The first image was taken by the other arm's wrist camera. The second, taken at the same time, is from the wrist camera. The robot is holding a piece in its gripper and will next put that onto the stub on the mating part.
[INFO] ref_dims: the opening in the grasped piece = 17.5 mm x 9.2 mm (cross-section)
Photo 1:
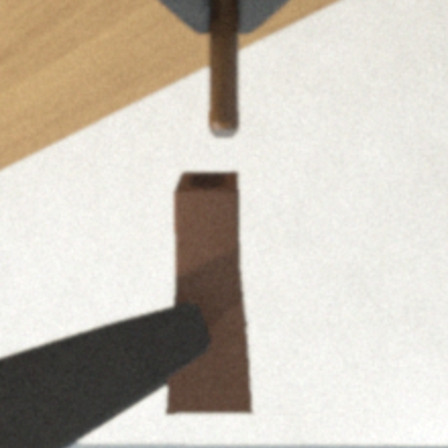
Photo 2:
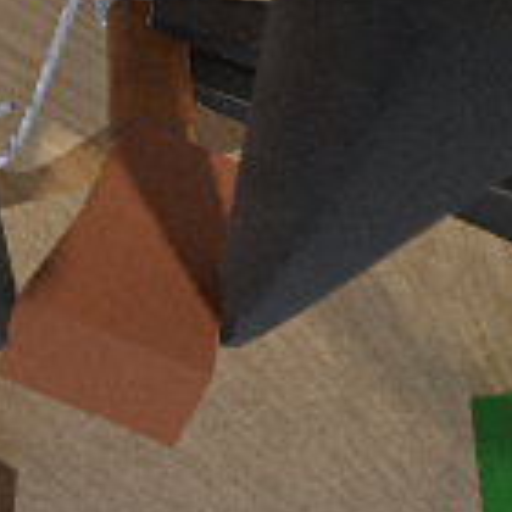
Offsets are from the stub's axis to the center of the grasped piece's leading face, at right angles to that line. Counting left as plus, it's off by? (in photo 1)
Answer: 3.8 mm

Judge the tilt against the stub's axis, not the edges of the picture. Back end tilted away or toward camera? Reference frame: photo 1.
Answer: away

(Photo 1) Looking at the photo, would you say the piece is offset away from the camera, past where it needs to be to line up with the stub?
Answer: No
